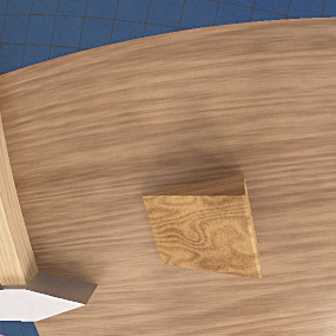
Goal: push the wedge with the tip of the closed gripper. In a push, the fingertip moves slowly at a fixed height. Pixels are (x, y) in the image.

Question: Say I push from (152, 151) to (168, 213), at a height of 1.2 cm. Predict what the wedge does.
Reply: It slides, and turns counterclockwise by about 25° (seen from above).
